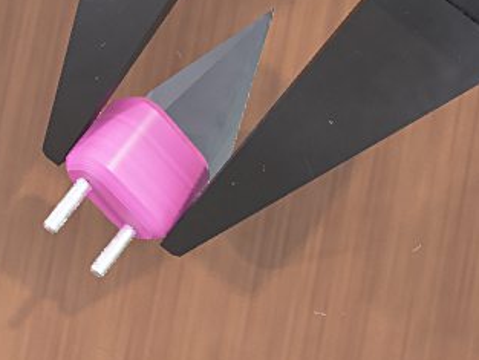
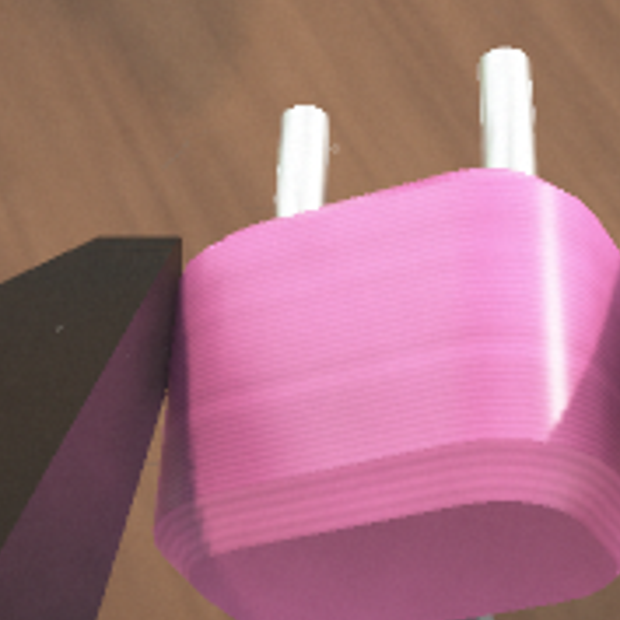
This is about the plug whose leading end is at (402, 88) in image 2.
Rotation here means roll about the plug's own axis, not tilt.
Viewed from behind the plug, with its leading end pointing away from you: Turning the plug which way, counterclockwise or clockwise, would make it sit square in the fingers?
Clockwise

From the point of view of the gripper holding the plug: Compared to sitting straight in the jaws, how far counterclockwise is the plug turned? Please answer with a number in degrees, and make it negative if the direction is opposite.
25
